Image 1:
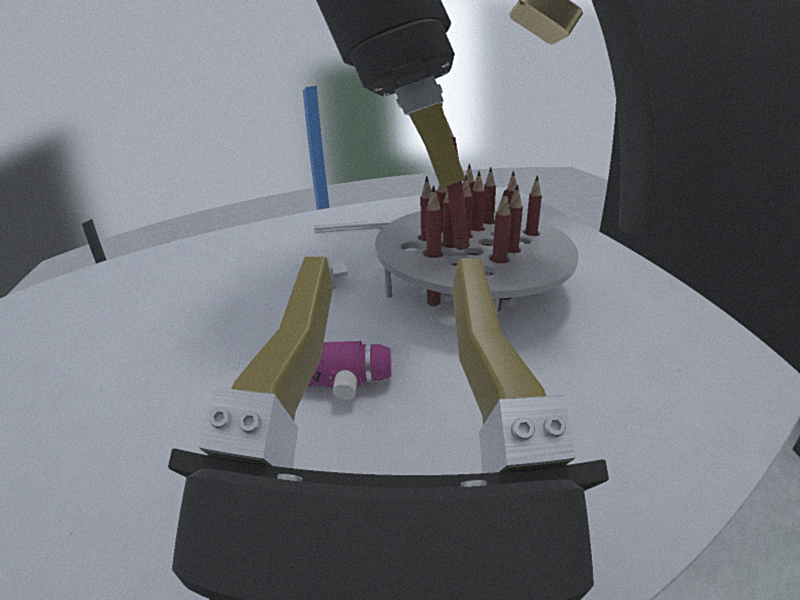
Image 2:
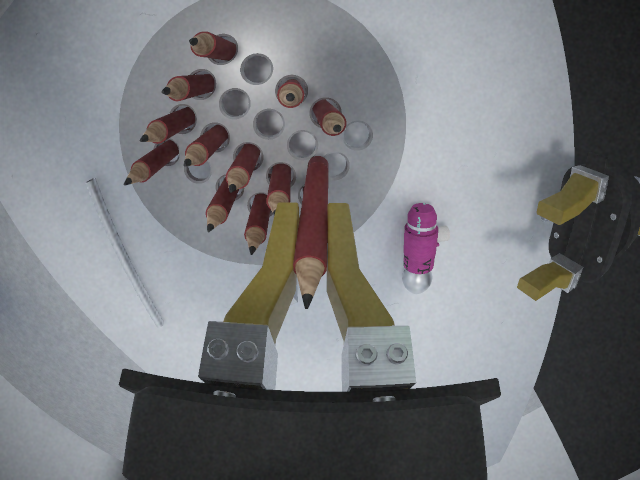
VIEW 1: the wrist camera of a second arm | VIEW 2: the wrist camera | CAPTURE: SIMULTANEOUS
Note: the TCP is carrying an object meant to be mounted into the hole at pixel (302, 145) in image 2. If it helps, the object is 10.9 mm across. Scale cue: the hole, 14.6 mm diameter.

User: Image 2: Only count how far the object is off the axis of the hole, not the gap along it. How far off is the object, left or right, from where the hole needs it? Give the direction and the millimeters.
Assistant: 6 mm right
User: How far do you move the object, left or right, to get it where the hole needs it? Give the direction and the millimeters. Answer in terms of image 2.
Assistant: 6 mm left
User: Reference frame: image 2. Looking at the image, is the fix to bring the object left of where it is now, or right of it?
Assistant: The fix is to bring it left.
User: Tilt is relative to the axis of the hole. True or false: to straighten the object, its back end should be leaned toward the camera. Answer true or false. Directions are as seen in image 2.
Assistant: true
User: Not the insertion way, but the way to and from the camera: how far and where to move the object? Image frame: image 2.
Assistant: 10 mm closer to the camera
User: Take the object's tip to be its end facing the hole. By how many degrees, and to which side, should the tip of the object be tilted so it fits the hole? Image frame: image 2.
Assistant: 7° to the left
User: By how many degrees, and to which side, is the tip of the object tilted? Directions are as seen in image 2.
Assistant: 7° to the right
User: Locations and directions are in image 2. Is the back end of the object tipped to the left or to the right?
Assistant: left
